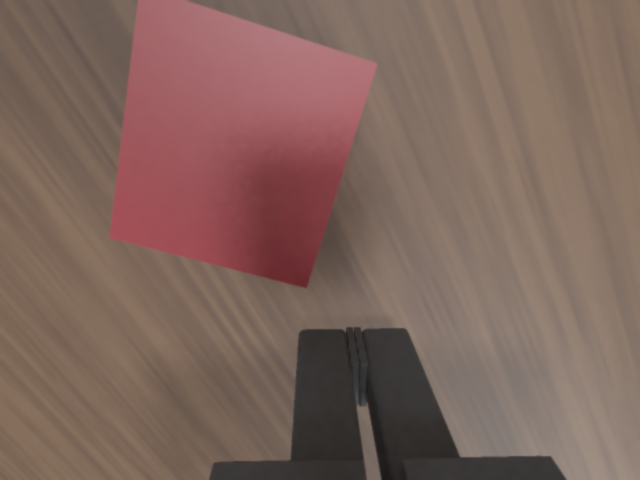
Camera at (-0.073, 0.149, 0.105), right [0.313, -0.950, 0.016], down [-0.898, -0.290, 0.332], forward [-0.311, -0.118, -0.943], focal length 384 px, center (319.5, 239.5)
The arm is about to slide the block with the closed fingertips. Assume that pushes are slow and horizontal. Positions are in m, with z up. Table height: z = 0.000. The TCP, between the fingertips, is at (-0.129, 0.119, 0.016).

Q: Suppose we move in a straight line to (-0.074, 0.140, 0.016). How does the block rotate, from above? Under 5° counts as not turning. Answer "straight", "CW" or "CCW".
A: CCW
